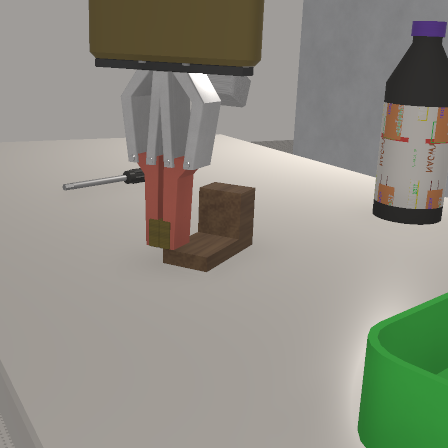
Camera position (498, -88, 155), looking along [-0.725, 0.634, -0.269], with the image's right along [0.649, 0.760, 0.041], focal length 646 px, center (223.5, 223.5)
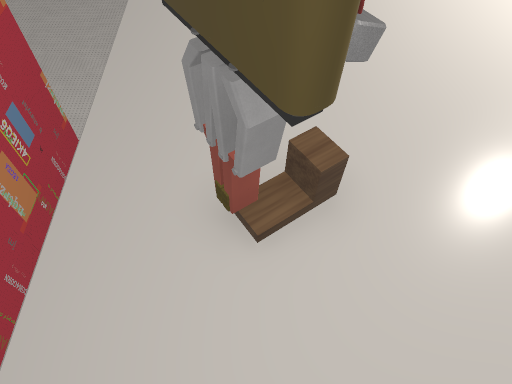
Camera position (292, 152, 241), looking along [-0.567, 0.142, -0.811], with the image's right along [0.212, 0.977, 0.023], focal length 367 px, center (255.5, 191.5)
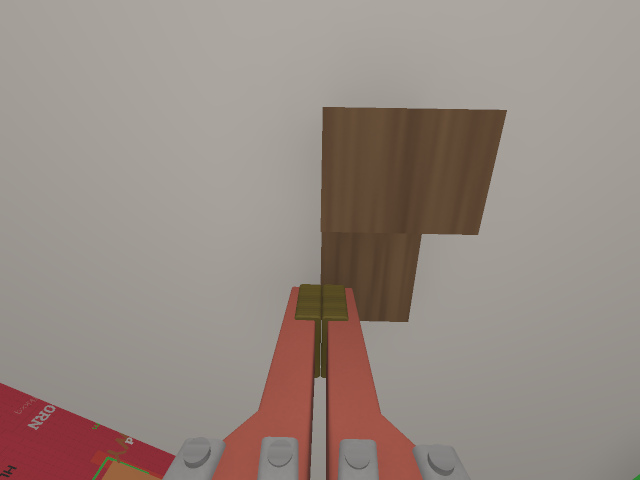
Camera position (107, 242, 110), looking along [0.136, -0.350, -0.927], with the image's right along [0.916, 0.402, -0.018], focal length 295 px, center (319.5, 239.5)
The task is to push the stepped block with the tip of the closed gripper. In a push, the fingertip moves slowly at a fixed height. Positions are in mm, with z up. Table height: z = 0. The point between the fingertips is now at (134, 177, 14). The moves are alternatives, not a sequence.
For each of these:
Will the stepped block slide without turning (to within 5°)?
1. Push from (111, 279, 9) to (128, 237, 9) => Yes
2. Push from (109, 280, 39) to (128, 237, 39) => Yes
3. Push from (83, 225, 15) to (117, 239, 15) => No
